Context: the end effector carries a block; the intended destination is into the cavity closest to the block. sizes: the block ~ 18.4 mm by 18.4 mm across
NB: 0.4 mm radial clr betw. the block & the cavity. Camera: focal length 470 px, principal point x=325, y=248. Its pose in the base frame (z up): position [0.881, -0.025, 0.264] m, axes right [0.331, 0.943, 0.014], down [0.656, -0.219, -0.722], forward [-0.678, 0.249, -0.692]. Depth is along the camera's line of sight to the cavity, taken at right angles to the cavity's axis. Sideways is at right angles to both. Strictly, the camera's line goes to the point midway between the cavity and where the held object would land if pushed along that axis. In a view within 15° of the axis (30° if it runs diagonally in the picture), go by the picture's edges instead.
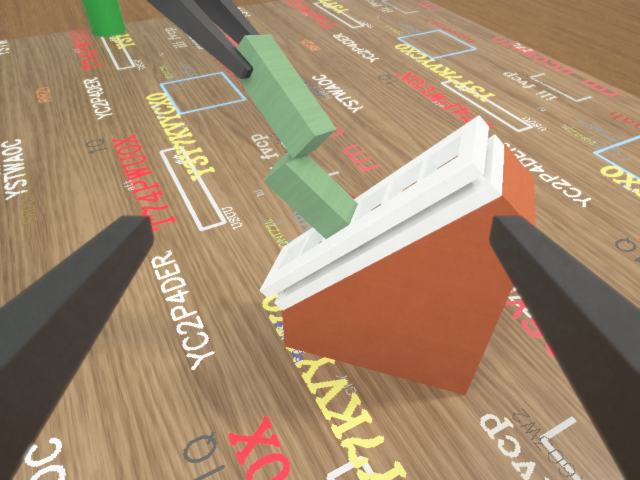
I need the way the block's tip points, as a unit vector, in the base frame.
[0.74, 0.35, -0.57]
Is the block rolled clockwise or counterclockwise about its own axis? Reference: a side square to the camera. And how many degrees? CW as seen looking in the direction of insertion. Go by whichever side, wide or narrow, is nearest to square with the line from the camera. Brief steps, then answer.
Across its tip, its midline runs from x=304, y=154 to x=326, y=132
Square to the camera, that would run from x=299, y=155 to x=330, y=132
So it's rolled about 35° clockwise
So: 35° clockwise
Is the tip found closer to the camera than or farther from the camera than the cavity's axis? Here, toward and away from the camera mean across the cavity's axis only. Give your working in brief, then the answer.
Tip at x=315, y=143, cavity at x=371, y=202
Gap along the axis ≈ 40.6 mm
Pushed straight in, it lands at x=370, y=199
Its miss has a component of 2.5 px farther from the camera
Scale that way ≈ 0.61 px/mm
Offset = 2.5 / 0.61 = 4.1 mm
So: farther
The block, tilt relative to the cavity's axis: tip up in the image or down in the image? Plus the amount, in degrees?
10° down
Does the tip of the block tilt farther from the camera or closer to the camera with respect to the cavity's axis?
closer
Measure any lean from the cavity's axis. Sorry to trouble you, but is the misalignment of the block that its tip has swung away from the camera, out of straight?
No
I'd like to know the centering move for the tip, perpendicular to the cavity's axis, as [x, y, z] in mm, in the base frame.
[3.8, -1.4, 1.2]
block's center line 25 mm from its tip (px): x=286, y=102
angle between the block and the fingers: 11°
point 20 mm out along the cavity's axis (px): x=344, y=175
